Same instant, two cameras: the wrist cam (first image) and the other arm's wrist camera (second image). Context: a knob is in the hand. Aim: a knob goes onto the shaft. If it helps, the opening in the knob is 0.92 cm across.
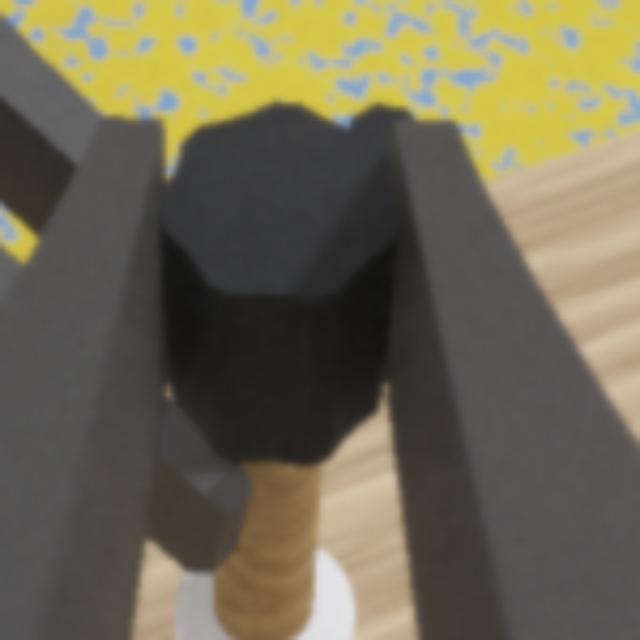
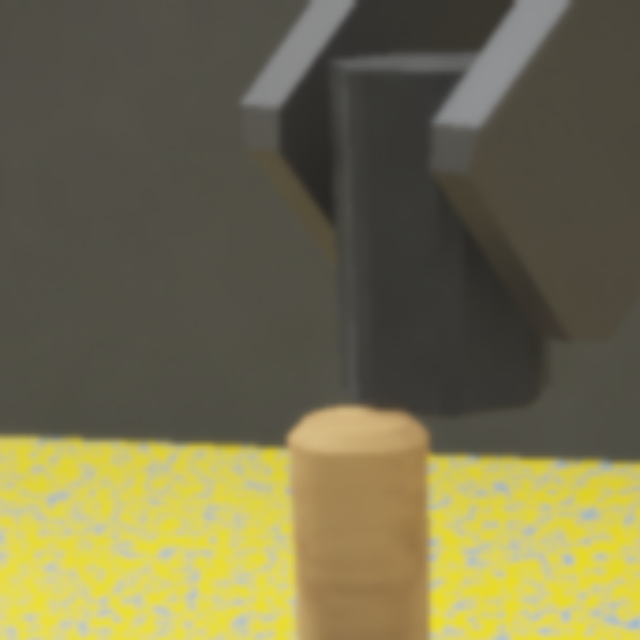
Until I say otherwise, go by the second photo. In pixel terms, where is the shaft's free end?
x=358, y=419
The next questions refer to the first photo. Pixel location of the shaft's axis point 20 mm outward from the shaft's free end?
x=268, y=86
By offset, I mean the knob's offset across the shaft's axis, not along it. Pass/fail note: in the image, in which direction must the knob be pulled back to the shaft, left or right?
Left
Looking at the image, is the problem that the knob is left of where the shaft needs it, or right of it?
It's right of it.
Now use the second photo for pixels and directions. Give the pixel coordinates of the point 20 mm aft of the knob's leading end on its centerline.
x=442, y=65
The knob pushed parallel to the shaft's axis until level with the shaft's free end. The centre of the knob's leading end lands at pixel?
x=446, y=395
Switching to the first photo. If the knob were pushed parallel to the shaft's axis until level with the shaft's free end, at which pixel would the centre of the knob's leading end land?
x=277, y=380
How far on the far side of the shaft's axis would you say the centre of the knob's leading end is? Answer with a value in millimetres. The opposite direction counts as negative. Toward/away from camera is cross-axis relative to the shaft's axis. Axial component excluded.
-8.6
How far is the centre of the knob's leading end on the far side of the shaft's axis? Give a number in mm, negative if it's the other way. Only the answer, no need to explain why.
-8.6
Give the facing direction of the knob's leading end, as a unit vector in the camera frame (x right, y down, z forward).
[-0.03, 0.49, 0.87]
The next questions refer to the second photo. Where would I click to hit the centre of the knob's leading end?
x=446, y=392
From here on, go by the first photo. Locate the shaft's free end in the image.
x=266, y=269
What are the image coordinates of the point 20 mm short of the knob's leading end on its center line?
x=280, y=201
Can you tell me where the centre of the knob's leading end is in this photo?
x=277, y=378
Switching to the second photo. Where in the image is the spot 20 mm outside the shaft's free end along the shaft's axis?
x=349, y=78
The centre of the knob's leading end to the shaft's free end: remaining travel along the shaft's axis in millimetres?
0.2 mm
